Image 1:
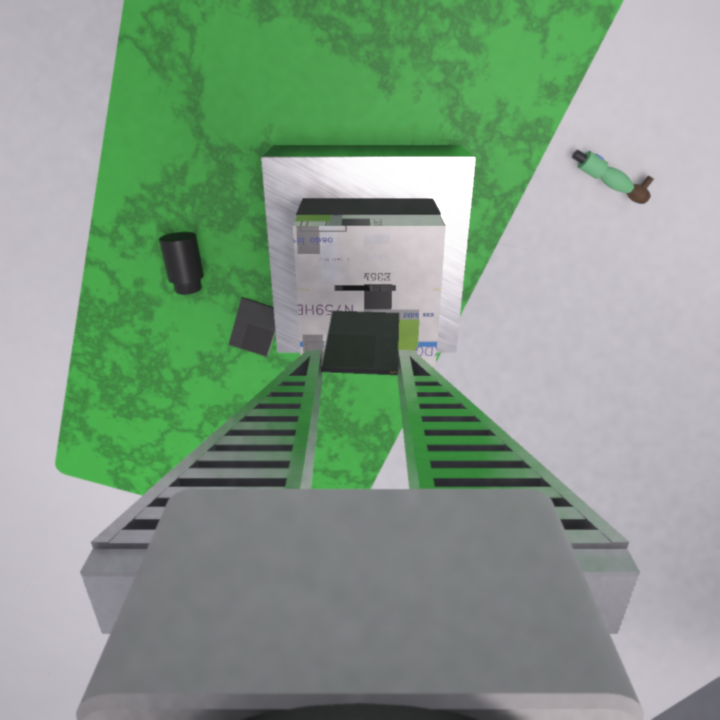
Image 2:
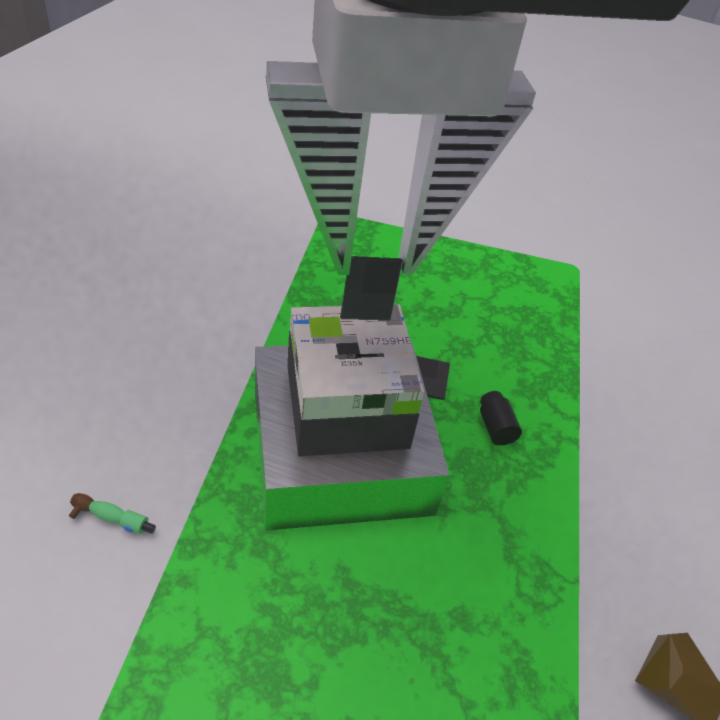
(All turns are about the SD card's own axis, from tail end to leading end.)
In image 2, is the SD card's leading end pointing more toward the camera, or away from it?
Away
